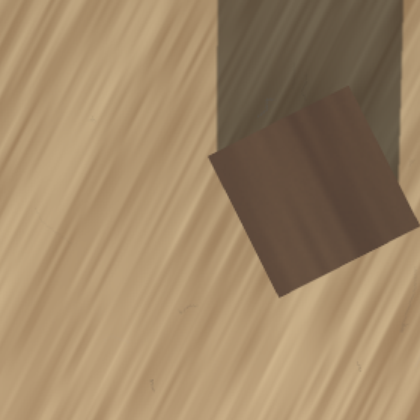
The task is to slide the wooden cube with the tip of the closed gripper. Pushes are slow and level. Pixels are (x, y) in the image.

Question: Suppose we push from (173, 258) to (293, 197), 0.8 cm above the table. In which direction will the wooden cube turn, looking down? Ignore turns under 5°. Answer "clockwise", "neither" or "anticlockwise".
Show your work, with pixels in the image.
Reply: In the image, it goes mostly right.
The center of mass is at (310, 190).
The push's line passes through the center of mass.
Pushing right, through the center of mass, slides it with almost no turn.
Answer: neither
